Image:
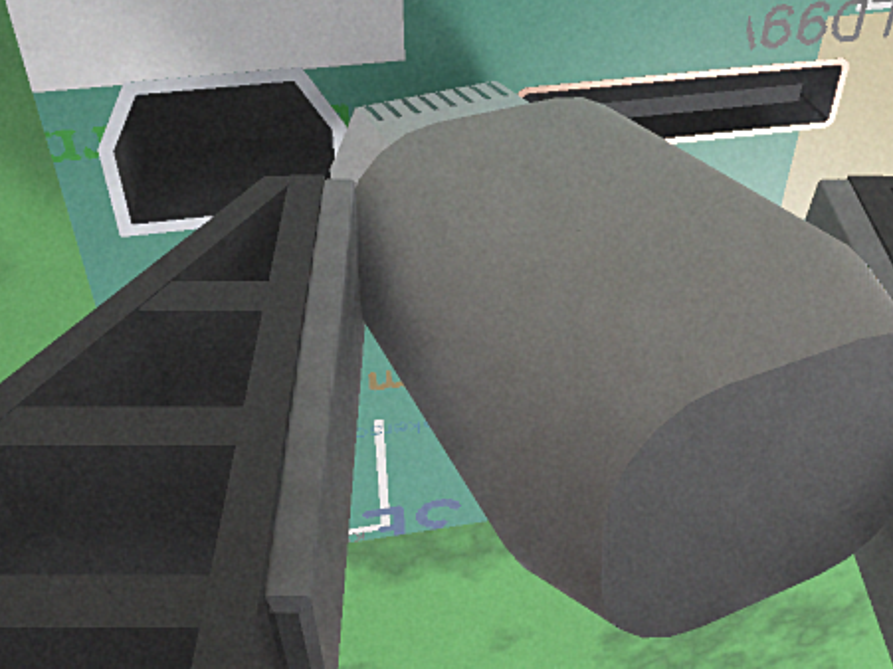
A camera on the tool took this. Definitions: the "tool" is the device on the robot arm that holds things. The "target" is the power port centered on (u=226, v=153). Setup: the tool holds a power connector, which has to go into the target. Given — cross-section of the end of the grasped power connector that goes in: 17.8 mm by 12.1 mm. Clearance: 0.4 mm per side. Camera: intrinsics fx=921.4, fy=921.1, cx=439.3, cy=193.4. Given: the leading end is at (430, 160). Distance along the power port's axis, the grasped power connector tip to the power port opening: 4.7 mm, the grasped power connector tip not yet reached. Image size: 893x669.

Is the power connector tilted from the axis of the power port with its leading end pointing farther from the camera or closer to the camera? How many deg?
Farther, 8°

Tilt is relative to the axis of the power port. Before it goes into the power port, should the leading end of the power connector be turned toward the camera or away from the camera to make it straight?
toward

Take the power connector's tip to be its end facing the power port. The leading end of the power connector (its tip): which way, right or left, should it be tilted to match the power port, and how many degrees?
Right, 13°

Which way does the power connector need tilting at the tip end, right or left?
Right

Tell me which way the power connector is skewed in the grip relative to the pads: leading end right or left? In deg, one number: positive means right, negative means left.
-23
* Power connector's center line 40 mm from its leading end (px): (738, 452)
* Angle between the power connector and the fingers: 28°
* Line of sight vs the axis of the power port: 32°
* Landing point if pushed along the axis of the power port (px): (422, 132)
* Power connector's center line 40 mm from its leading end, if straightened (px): (561, 582)
